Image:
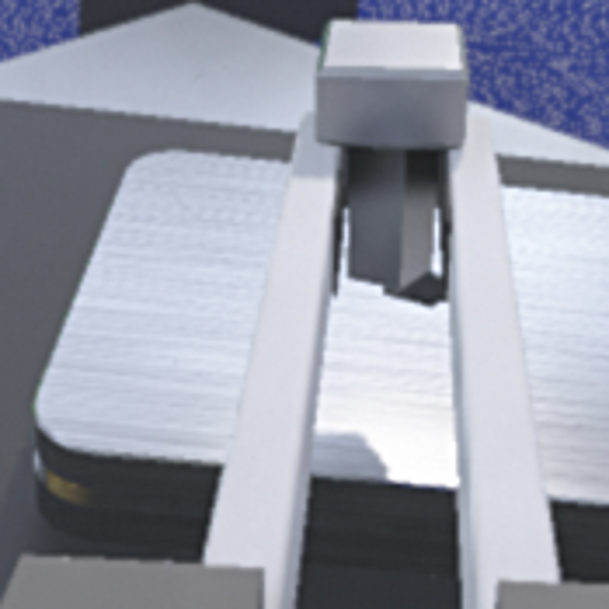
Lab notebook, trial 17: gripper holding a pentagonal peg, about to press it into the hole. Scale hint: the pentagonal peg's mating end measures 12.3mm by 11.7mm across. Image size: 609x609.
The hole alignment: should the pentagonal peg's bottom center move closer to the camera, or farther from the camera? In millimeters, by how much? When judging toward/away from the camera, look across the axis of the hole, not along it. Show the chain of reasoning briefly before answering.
Bottom at (386, 268), hole at (417, 284)
Gap along the axis ≈ 20.3 mm
Pushed straight in, it lands at (367, 385)
Its miss has a component of 107.2 px closer to the camera
Scale that way ≈ 3.59 px/mm
Offset = 107.2 / 3.59 = 29.9 mm
Final answer: 29.9 mm farther
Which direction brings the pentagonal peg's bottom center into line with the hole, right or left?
right
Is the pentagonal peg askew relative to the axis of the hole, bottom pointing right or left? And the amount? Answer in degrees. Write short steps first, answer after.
Bottom at (386, 268)
30 mm back along its center line: (392, 62)
If it were straight, that would be at (418, 64)
The difference has a component of 25.7 px left
At about 8.01 px/mm, that's 25.7 / 8.01 = 3.2 mm
Its tail end leans asin(3.2 / 30) = 6° that way, so its bottom points right
Final answer: 6° right
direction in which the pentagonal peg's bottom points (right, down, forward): [-0.01, 0.88, 0.47]
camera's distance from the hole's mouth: 19.2 cm
